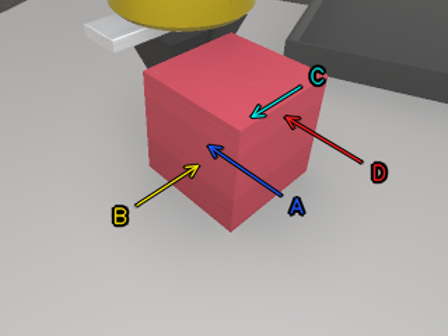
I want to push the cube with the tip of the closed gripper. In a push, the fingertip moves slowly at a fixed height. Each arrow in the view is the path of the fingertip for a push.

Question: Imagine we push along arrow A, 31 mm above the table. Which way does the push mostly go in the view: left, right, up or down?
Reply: left

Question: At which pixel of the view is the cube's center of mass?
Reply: (231, 124)

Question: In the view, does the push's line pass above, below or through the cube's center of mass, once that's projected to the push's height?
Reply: Below it

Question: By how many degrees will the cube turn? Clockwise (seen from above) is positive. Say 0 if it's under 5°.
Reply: 20
